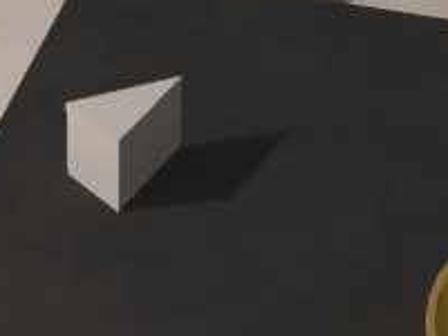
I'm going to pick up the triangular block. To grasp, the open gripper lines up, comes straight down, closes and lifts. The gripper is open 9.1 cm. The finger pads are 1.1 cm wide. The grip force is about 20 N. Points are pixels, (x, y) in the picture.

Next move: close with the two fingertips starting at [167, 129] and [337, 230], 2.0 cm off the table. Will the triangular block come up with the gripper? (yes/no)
no
